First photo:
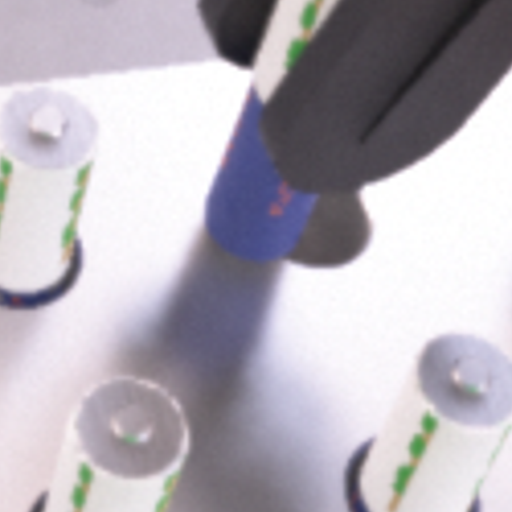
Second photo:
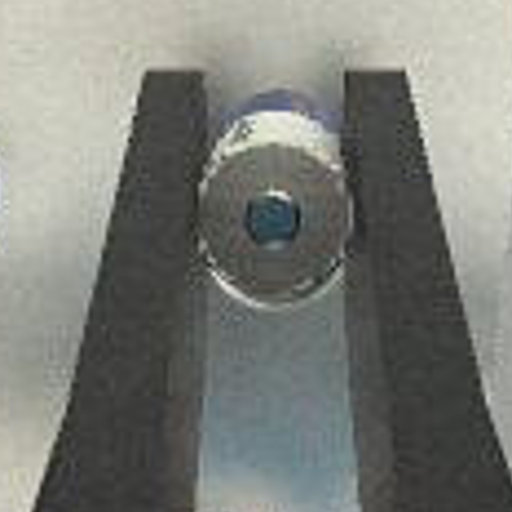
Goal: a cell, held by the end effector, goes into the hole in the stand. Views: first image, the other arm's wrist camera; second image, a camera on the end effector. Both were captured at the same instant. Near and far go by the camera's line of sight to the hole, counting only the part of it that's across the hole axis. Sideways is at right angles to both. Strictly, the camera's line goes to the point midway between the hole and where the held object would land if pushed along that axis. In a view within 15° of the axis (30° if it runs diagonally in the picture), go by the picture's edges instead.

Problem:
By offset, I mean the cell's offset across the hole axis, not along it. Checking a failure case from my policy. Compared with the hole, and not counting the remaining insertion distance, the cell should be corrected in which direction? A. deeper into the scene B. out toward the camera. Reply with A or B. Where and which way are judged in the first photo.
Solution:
A

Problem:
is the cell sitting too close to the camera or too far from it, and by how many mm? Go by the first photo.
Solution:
too close to the camera, 4.8 mm

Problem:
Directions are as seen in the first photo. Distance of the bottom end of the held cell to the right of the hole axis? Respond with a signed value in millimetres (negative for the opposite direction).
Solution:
-5.9

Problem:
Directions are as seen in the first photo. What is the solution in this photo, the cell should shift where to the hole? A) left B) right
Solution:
B
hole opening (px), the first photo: (313, 215)
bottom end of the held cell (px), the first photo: (250, 219)
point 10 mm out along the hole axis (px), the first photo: (334, 159)
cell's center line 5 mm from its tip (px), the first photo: (262, 192)
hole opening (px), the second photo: (277, 234)
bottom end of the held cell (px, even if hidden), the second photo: (279, 149)
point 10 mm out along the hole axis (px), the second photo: (277, 247)
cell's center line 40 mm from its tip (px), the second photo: (273, 208)
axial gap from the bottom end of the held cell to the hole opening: 1.8 mm
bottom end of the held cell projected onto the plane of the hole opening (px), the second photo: (279, 148)
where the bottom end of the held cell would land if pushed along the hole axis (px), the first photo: (247, 229)
